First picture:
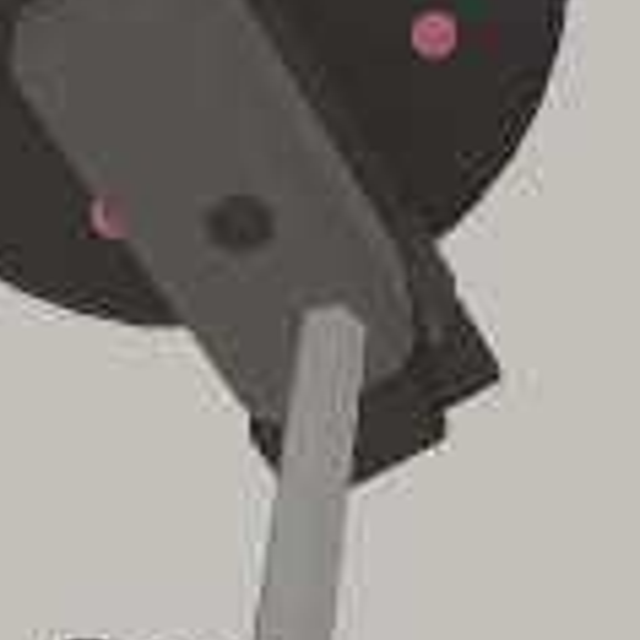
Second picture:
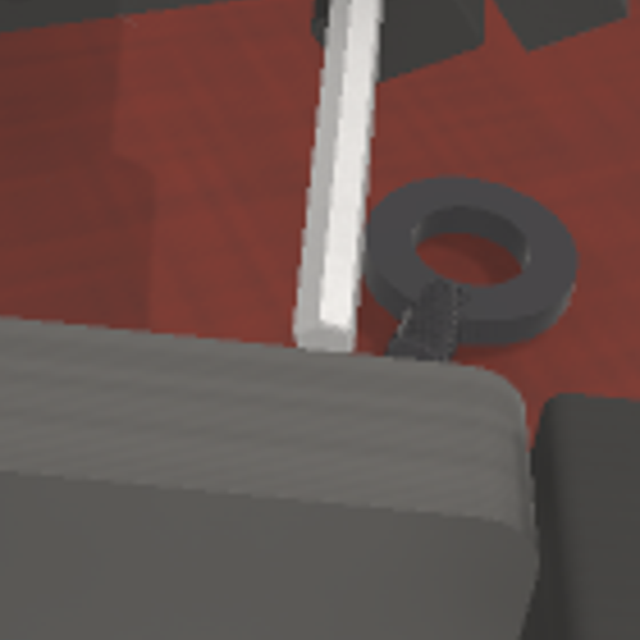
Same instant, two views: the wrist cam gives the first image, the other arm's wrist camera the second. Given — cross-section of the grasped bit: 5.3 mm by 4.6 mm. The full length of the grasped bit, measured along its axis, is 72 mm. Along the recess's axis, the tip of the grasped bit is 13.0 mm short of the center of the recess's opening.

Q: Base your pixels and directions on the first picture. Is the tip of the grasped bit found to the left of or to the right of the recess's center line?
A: right
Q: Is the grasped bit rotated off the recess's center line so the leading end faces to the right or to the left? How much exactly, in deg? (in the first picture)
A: 8.4° right
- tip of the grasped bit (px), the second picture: (323, 343)
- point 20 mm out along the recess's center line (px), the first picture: (249, 339)
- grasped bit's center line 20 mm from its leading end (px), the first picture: (311, 491)
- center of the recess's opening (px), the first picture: (241, 225)
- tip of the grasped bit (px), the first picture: (332, 330)
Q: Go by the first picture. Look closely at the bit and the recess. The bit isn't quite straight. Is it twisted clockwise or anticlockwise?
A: clockwise
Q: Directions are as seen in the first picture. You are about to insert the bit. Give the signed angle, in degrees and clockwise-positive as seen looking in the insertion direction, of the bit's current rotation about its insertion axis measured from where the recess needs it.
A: +14.6°
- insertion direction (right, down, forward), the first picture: [-0.10, -0.49, 0.86]
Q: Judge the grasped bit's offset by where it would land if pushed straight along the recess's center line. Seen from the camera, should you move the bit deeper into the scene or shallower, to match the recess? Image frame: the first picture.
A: Shallower
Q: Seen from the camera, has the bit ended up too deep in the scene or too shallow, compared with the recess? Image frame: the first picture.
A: Too deep
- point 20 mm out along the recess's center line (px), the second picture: (261, 241)
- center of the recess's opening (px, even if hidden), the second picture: (243, 415)
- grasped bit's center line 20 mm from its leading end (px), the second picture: (340, 165)
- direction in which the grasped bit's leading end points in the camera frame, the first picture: [0.04, -0.58, 0.81]
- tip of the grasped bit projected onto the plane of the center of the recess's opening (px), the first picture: (322, 258)
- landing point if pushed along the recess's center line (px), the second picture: (317, 462)
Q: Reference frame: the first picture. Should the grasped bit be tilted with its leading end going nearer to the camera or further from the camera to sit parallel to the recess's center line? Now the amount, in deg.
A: 5.6° further
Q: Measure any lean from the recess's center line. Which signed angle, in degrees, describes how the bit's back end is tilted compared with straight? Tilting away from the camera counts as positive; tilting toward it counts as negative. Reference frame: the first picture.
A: +5.6°
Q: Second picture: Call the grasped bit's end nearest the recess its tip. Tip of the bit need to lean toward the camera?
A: Yes
